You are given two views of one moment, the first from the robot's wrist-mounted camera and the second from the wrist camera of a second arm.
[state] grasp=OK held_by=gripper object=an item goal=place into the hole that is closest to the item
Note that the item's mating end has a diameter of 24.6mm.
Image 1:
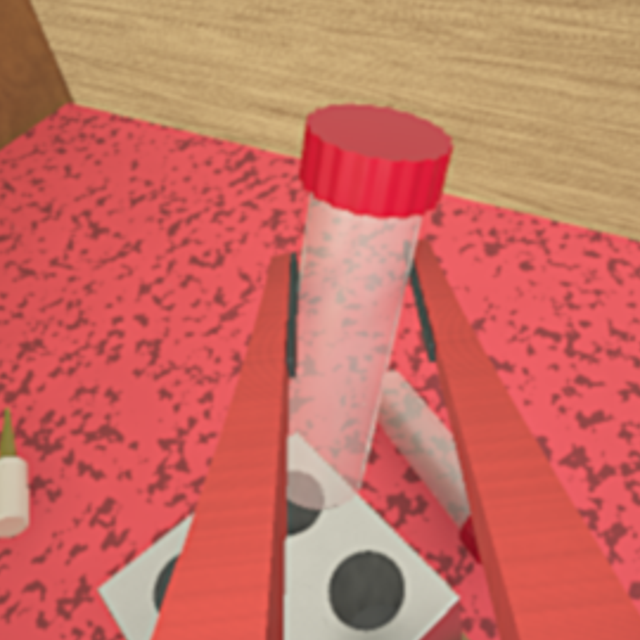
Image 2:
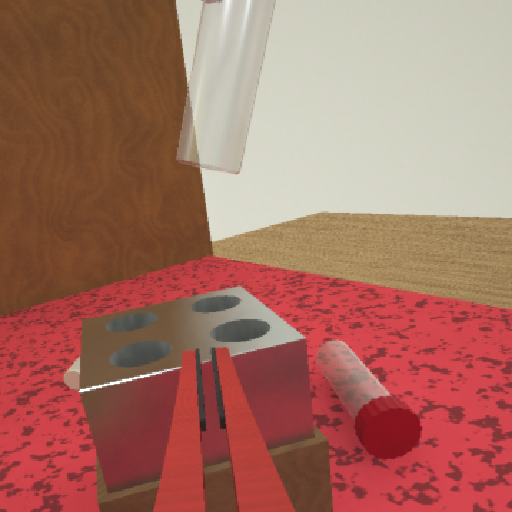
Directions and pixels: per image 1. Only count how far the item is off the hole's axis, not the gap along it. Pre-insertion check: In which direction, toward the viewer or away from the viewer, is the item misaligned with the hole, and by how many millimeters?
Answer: Away from the viewer, 6 mm
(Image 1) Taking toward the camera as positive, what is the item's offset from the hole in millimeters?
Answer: -6 mm
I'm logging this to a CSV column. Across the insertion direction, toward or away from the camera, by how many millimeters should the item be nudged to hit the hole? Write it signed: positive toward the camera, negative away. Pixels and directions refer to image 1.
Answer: 6
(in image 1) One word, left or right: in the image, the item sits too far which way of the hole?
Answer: left
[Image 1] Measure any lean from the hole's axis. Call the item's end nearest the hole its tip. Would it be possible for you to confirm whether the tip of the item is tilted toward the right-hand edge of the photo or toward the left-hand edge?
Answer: It is tilted toward the left-hand edge.
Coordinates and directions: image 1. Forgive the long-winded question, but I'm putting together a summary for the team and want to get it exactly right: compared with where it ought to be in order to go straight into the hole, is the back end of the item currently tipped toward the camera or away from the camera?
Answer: Away
